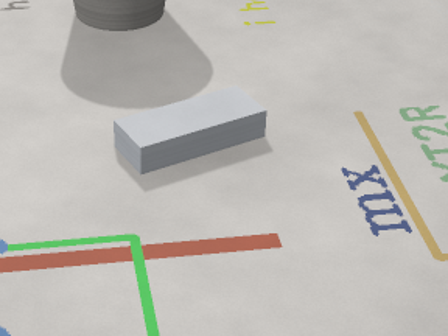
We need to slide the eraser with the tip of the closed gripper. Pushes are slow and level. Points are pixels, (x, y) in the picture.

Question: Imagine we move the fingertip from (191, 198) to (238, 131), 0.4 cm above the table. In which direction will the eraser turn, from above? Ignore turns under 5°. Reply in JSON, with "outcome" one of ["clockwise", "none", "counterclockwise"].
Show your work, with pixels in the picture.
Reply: In the picture, it goes mostly up.
The center of mass is at (190, 128).
The push's line passes right of the center of mass.
Pushing up, right of the center of mass, turns it counterclockwise.
Answer: {"outcome": "counterclockwise"}
